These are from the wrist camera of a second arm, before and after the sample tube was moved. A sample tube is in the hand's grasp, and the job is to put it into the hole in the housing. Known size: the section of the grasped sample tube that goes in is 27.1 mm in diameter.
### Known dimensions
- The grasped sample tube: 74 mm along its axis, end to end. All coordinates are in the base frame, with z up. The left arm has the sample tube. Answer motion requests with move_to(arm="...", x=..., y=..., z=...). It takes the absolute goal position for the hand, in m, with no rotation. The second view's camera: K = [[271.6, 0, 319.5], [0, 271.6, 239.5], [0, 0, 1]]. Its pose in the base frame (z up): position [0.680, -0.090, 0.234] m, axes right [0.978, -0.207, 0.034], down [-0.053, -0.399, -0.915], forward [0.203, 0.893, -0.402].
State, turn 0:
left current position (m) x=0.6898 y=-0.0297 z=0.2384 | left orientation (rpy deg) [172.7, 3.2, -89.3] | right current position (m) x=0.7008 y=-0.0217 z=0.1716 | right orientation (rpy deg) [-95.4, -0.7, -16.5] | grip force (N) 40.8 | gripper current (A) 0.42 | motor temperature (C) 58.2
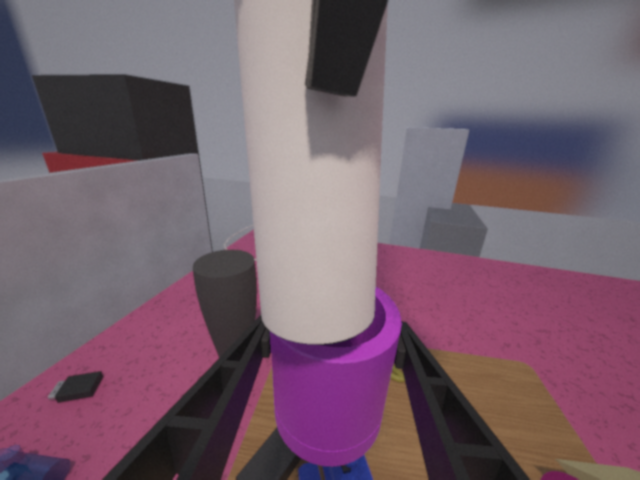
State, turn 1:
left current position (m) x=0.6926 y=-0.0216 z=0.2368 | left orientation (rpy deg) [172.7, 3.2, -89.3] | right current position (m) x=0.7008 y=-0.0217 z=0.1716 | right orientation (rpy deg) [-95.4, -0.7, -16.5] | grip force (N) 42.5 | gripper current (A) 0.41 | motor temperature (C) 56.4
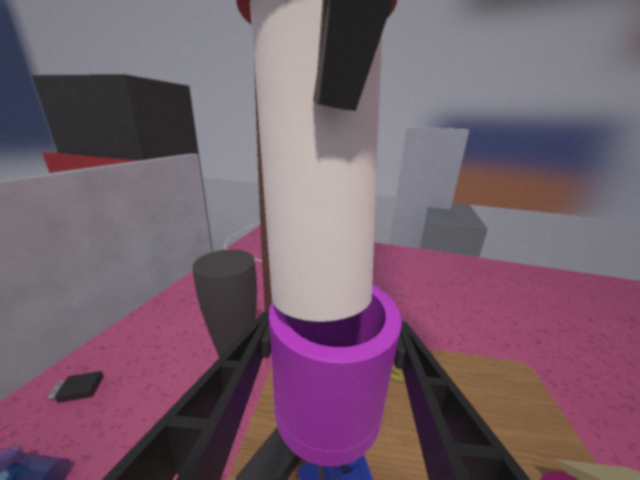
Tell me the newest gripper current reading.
0.41 A

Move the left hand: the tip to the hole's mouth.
move_to(arm="left", x=0.6962, y=-0.0228, z=0.2332)

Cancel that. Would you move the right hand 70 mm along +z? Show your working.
Now at x=0.7008 y=-0.0217 z=0.1716
Move by x=0.0000 y=0.0000 z=0.0700
x: 0.7008 + 0.0000 = 0.7008
y: -0.0217 + 0.0000 = -0.0217
z: 0.1716 + 0.0700 = 0.2416
=> move_to(arm="right", x=0.7008, y=-0.0217, z=0.2416)
